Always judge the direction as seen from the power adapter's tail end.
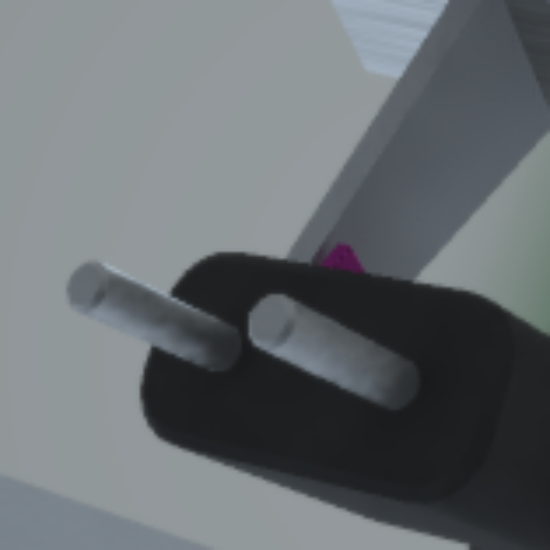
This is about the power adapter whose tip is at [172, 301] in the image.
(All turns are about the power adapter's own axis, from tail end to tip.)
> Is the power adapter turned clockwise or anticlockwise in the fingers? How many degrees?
6 degrees clockwise
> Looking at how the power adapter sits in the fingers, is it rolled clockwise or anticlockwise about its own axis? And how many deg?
6 degrees clockwise
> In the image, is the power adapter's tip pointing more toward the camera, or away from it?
Toward
